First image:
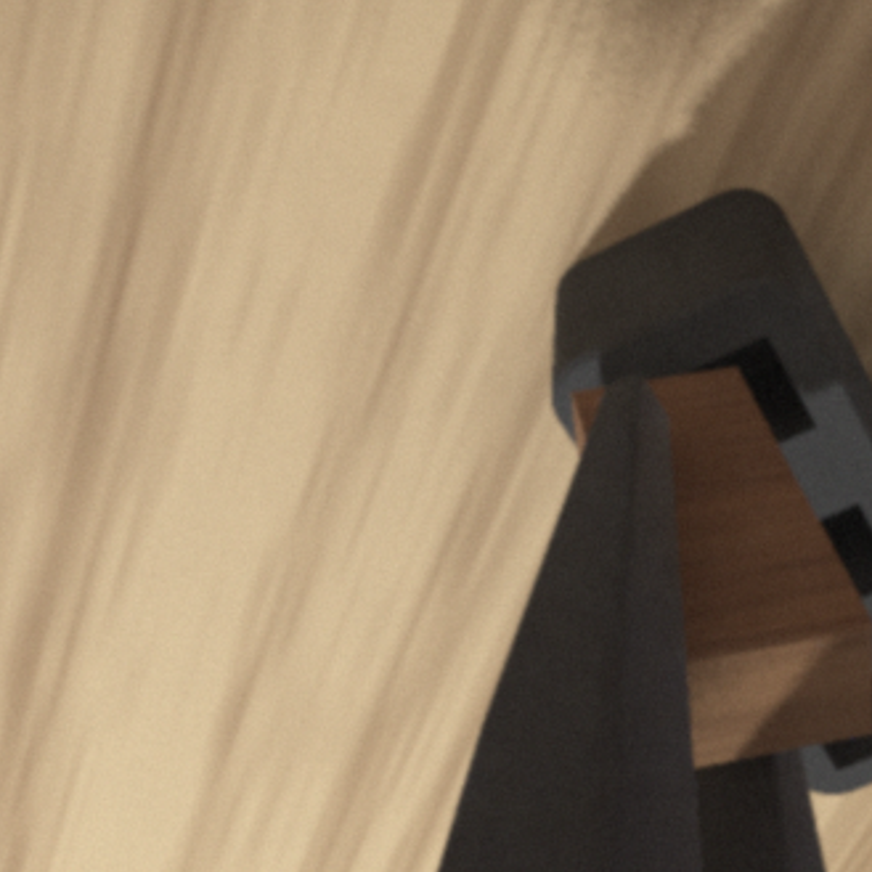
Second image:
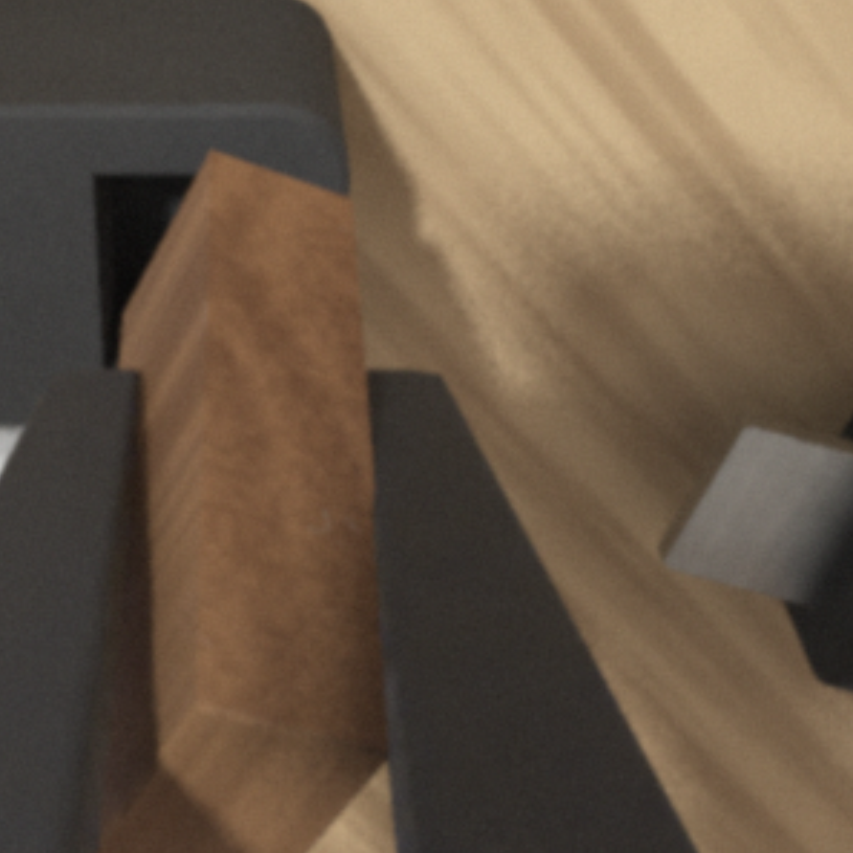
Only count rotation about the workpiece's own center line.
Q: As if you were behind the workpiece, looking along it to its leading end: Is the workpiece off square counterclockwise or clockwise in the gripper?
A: Clockwise
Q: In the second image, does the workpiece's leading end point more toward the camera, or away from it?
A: Away
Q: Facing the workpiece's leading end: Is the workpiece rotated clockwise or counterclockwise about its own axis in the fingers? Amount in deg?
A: Counterclockwise, 24 degrees
